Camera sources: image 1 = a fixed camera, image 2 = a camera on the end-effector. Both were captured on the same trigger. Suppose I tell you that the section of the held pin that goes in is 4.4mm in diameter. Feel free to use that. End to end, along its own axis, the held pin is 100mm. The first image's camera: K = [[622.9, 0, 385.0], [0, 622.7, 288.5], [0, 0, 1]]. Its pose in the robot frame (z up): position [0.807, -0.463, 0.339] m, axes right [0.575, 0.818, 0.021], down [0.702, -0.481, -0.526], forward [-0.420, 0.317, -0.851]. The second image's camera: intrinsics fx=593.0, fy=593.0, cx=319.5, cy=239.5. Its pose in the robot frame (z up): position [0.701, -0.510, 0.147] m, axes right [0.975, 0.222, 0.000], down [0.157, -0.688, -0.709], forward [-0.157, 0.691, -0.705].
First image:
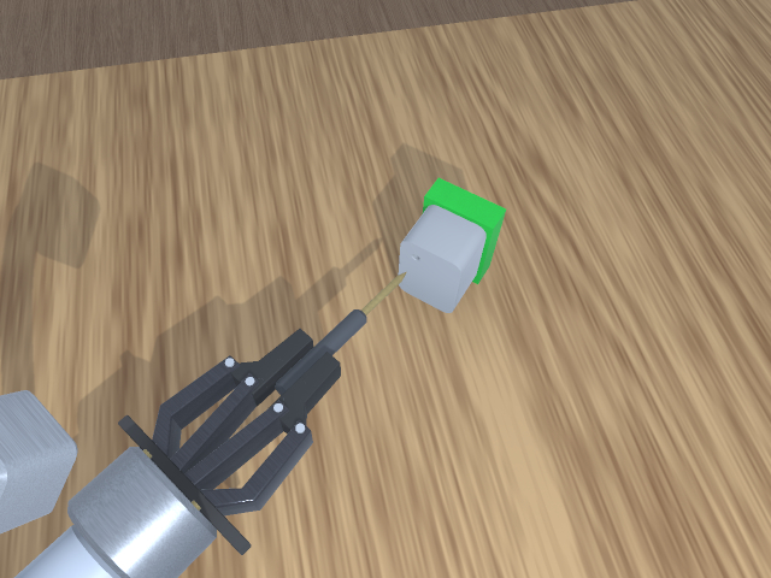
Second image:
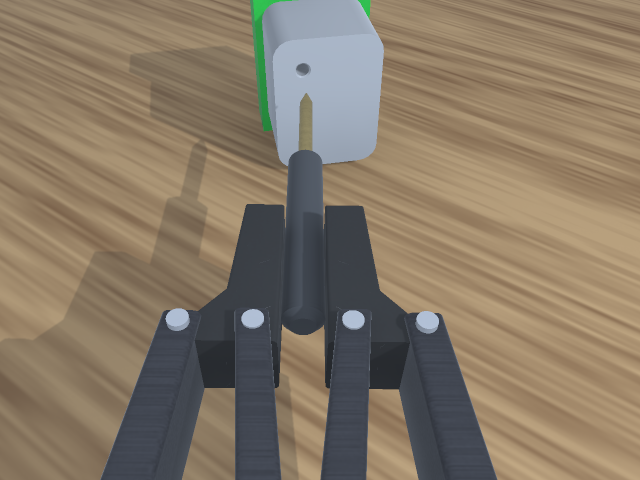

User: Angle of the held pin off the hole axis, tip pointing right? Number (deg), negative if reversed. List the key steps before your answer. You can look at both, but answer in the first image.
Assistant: Tip at x=406, y=272
50 mm back along its center line: x=346, y=328
If it were straight, that would be at x=359, y=337
The difference has a component of 15.5 px left
At about 1.84 px/mm, that's 15.5 / 1.84 = 8.4 mm
Its rear end leans asin(8.4 / 50) = 10° that way, so its tip points right
So: +10

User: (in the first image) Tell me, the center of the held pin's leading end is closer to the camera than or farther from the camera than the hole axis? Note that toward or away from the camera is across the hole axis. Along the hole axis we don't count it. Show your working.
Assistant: The first image: tip at x=406, y=272, hole at x=415, y=257
The second image: tip at x=306, y=93, hole at x=302, y=70
Let g be the gap along the axis, d the offset away from the first image's camera, and s the offset to the right in the first image
s ≈ 0.7 mm
In the first image it looks 10.0 mm out along the axis: 0.86 g + 0.52 d = 10.0
In the second image it looks -1.3 mm across the axis (right is positive): -0.53 d + 0.85 s = -1.3
Solving: g = 9.5 mm, d = 3.6 mm
So: Farther

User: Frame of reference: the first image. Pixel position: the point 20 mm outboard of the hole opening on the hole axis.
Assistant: x=397, y=282

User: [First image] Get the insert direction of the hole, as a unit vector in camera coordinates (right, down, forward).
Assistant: [0.52, -0.72, 0.46]

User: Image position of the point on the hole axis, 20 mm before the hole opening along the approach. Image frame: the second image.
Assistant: x=312, y=100

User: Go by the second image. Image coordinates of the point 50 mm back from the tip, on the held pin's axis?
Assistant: x=305, y=186

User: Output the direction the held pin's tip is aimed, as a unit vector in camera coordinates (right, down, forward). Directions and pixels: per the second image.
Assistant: [-0.01, -0.70, 0.71]

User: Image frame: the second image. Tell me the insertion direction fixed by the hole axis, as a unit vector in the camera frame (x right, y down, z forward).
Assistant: [-0.18, -0.69, 0.70]

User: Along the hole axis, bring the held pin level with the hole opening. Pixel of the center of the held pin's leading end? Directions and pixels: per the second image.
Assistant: x=301, y=79

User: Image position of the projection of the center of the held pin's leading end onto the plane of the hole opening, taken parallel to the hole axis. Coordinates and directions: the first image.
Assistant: x=414, y=260
